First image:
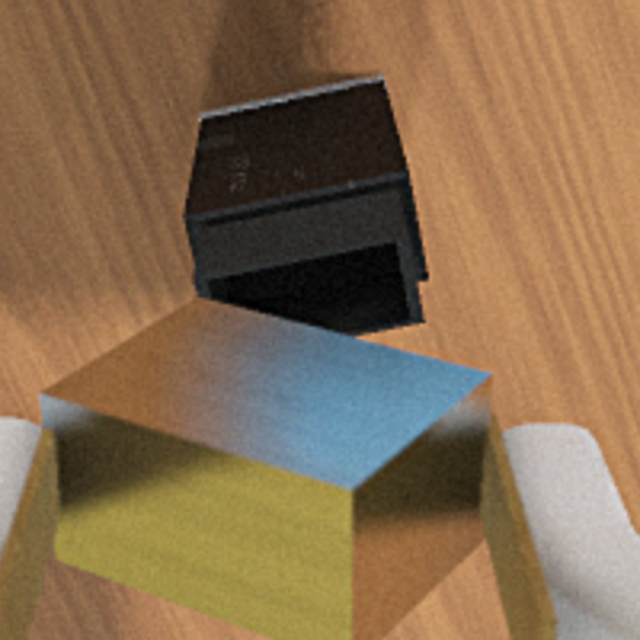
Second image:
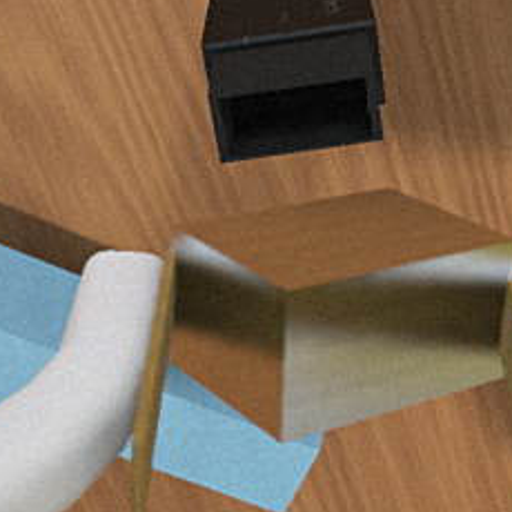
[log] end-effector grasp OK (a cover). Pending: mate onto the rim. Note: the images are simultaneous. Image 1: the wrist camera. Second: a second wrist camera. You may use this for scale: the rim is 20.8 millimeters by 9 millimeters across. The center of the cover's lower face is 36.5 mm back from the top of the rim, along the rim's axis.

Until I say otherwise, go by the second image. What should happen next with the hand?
Tilt the cover's back end 34° left and 4° to the far side, pivoting on its leading end. Turn it 13° counterclockwise, as seen from its back end. Shift the cover 2.0 mm right and 2.7 mm to the near side. Then slide it straight on.
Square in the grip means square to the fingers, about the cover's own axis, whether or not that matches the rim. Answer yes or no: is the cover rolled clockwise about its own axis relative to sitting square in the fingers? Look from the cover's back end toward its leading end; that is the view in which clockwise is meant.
no
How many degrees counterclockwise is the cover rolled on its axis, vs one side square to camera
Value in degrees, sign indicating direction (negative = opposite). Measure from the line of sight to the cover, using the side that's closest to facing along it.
33
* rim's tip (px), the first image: x=309, y=300
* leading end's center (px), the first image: x=340, y=414
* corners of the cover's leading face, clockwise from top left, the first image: x=200, y=295, x=494, y=371, x=487, y=537, x=207, y=450
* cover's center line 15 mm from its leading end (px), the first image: x=227, y=500
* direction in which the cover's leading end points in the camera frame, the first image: [0.55, -0.43, 0.71]
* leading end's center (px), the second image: x=282, y=270
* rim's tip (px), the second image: x=296, y=118
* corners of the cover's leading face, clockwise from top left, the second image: x=168, y=223, x=387, y=186, x=379, y=310, x=168, y=361
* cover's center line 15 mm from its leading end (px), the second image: x=375, y=321
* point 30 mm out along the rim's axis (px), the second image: x=300, y=218
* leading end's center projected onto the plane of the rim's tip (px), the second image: x=281, y=138
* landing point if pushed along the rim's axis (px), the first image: x=328, y=271
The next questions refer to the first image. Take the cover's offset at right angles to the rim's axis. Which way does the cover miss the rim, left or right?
right
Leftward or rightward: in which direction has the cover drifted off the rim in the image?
Rightward
